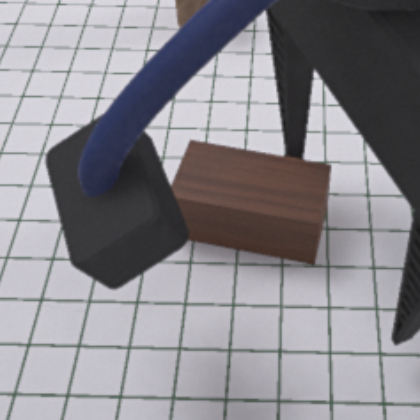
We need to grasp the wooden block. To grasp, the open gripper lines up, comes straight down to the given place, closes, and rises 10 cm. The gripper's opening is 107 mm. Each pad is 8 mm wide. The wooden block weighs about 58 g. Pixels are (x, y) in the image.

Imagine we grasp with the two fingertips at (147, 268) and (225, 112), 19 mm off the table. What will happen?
It's held firmly, and lifts cleanly.
